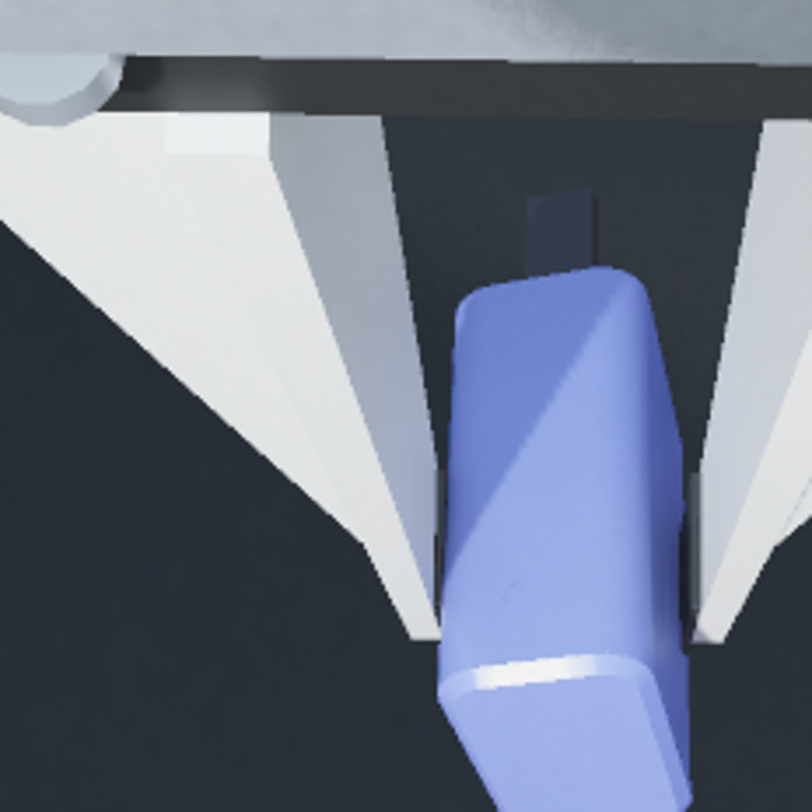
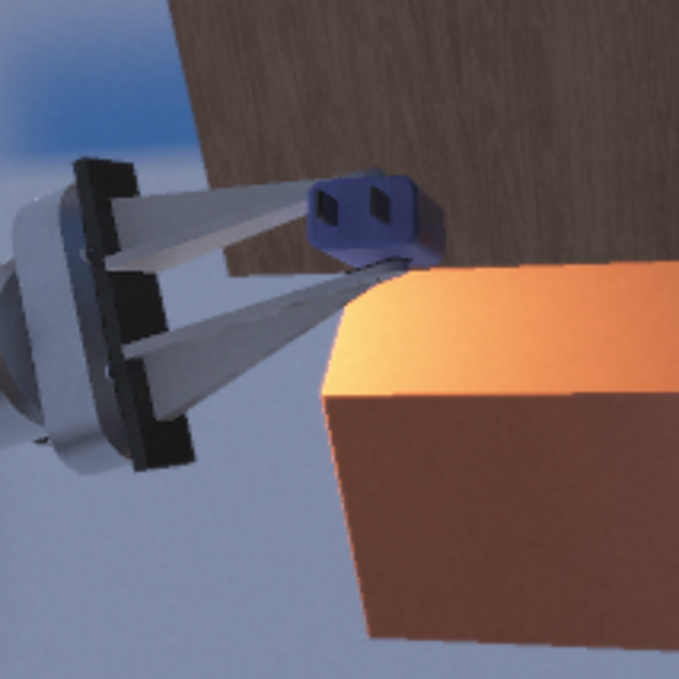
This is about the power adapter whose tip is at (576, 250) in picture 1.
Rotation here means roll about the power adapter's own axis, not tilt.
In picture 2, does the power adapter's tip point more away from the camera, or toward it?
toward
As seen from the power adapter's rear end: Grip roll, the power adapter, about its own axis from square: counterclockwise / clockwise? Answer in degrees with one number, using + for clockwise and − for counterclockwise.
-13
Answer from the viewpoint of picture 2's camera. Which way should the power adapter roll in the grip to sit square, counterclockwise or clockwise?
counterclockwise
